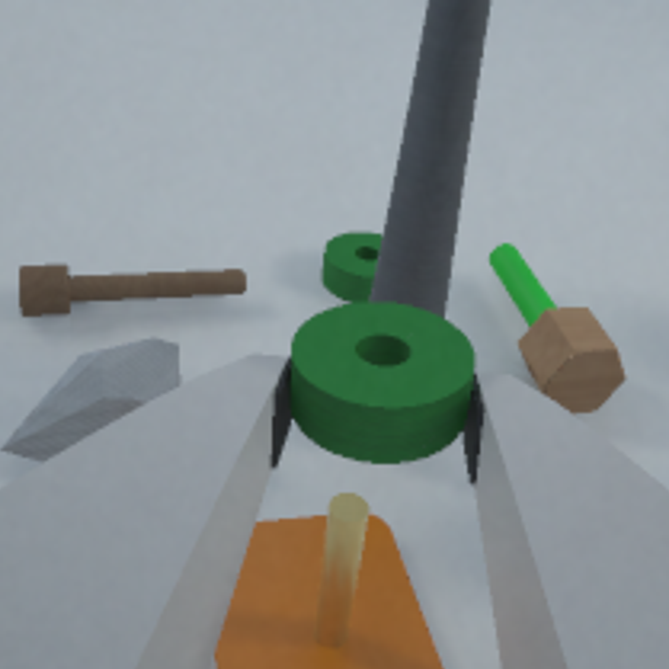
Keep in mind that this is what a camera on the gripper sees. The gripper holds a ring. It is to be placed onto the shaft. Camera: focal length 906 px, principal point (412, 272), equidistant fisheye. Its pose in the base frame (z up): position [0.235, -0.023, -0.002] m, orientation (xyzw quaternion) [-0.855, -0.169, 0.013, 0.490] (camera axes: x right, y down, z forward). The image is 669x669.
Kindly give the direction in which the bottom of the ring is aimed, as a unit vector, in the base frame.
[0.06, -0.02, -1.00]

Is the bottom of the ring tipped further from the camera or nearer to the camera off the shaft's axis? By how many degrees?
2° nearer

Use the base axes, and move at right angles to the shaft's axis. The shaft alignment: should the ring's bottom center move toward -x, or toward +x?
-x

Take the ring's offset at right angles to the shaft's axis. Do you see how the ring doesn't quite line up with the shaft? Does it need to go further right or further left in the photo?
It needs to go further left.

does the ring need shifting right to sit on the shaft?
no

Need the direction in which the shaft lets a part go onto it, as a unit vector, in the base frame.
[0.00, 0.00, -1.00]

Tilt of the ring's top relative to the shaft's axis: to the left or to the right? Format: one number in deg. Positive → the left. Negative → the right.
3

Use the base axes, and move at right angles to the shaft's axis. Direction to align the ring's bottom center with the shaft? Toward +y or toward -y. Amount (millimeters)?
1 mm -y

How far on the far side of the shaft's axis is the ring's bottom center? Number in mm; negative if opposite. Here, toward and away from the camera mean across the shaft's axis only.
0

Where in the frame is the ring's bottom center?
(378, 406)

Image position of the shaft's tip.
(349, 507)

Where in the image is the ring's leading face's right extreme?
(466, 415)

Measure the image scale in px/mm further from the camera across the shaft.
4.1

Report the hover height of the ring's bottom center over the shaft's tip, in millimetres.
23

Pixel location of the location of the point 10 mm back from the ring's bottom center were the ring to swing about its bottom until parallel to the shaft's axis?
(386, 356)

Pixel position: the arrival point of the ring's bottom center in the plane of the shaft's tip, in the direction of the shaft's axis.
(362, 507)
